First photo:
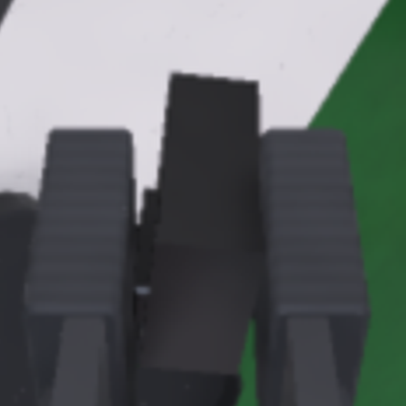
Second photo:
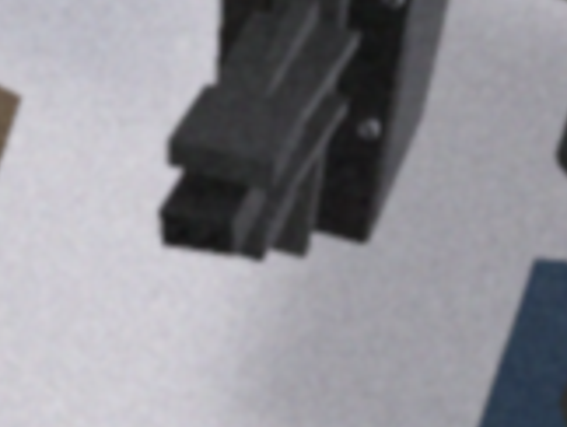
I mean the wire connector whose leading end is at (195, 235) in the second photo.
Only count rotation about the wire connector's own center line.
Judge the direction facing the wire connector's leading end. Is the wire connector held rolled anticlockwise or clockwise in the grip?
Anticlockwise

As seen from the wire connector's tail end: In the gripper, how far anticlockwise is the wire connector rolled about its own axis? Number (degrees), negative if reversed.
-6

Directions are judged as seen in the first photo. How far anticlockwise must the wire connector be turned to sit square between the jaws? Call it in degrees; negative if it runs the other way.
+6
